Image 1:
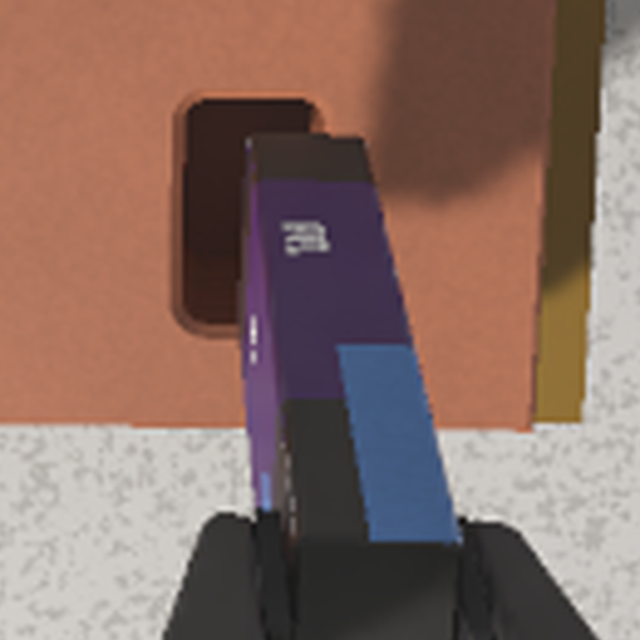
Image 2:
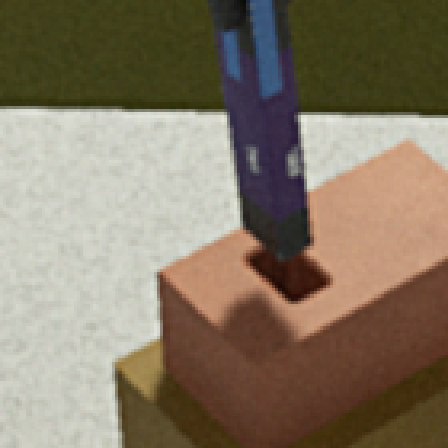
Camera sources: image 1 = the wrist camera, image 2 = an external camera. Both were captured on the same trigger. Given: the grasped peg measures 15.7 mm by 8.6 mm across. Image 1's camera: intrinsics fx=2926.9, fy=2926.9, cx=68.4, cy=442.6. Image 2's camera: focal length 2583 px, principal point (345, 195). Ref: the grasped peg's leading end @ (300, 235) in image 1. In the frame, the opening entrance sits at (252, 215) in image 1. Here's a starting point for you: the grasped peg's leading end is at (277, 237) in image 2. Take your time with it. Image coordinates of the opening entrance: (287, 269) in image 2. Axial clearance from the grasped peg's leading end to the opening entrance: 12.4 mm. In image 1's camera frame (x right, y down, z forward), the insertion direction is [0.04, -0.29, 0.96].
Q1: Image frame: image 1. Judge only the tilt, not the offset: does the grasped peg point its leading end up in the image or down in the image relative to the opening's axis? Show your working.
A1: Leading end at (300, 235)
50 mm back along its center line: (345, 515)
If it were straight, that would be at (332, 435)
The difference has a component of 81.5 px down in the image
At about 16.87 px/mm, that's 81.5 / 16.87 = 4.8 mm
Its back end leans asin(4.8 / 50) = 6° that way, so its leading end points up in the image
Answer: Up
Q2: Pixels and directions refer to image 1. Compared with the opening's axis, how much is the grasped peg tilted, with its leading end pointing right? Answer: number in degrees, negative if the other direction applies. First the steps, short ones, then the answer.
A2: Leading end at (300, 235)
50 mm back along its center line: (345, 515)
If it were straight, that would be at (332, 435)
The difference has a component of 15.1 px right
At about 17.75 px/mm, that's 15.1 / 17.75 = 0.9 mm
Its back end leans asin(0.9 / 50) = 1° that way, so its leading end points left
Answer: -1
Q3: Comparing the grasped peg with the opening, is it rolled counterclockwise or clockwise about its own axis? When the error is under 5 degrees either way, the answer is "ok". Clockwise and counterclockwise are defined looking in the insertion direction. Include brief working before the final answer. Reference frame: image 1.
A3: Across its leading end, its midline runs from (241, 234) to (360, 237)
Matched to the opening, that would run from (241, 235) to (360, 236)
So it's rolled about 1° clockwise
Answer: ok
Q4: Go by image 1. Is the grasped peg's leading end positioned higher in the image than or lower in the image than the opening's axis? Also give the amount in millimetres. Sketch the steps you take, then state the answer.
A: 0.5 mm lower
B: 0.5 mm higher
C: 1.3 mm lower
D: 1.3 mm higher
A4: Leading end at (300, 235), opening at (252, 215)
Gap along the axis ≈ 12.4 mm
Pushed straight in, it lands at (295, 199)
Its miss has a component of 16.2 px up in the image
Scale that way ≈ 12.78 px/mm
Offset = 16.2 / 12.78 = 1.3 mm
Answer: D
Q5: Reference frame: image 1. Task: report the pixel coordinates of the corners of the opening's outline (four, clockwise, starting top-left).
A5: (184, 99), (325, 101), (319, 328), (181, 326)
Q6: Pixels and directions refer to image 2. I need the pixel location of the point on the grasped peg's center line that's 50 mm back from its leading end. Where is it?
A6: (254, 44)
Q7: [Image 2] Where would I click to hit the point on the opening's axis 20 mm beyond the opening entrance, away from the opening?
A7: (285, 201)
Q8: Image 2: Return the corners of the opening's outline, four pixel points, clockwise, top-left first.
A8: (242, 257), (282, 235), (332, 281), (292, 303)
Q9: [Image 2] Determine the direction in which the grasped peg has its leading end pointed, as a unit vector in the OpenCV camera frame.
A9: [0.08, 0.77, 0.63]
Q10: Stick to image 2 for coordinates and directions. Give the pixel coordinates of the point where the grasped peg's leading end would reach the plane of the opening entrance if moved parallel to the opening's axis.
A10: (278, 279)
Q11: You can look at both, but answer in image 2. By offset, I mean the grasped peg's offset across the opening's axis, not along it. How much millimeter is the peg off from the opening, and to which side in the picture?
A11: 1.9 mm to the left
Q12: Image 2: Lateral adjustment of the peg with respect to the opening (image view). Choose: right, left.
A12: Right
